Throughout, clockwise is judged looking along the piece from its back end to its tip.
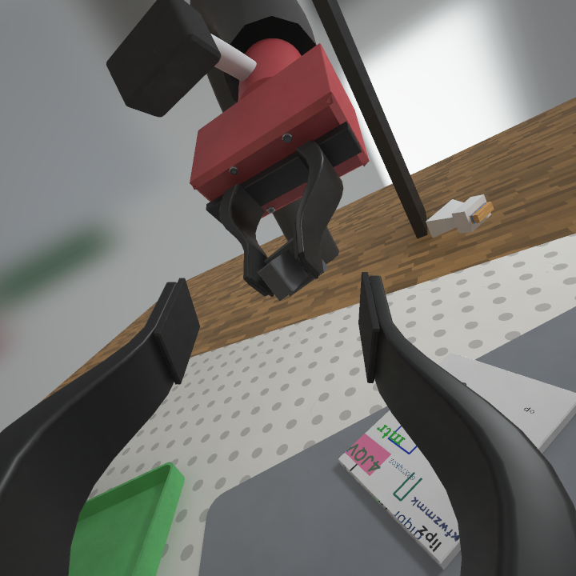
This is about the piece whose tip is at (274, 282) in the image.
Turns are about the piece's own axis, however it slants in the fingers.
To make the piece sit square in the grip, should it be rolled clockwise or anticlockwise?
Anticlockwise
